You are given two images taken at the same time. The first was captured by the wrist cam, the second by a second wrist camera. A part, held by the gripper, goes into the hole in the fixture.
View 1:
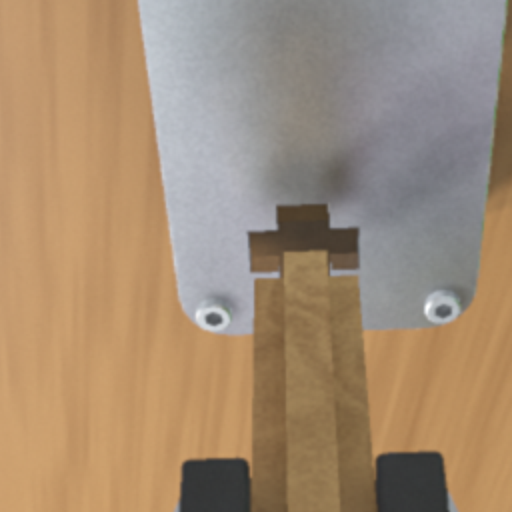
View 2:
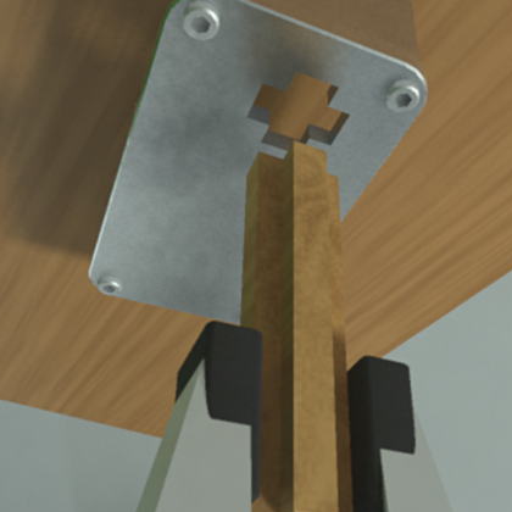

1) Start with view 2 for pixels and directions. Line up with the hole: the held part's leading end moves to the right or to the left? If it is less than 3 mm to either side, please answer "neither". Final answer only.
neither

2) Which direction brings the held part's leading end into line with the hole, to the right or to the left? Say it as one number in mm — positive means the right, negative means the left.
+1.1

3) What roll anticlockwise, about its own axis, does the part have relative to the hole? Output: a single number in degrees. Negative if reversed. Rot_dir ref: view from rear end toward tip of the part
0

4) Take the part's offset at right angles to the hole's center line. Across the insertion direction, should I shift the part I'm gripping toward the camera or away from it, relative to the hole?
I should shift it toward the camera.

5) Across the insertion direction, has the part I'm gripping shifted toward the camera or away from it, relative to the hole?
It has shifted away from the camera.
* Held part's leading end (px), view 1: (306, 290)
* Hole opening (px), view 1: (304, 250)
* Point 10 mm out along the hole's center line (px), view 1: (305, 292)
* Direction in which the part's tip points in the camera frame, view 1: [-0.01, -0.75, 0.66]
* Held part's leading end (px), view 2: (292, 173)
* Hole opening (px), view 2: (298, 116)
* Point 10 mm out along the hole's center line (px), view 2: (298, 155)
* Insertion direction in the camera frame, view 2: [0.00, -0.87, 0.50]
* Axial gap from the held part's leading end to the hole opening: 12.3 mm
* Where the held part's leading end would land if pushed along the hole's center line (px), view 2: (292, 124)
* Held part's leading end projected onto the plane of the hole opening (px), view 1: (304, 238)
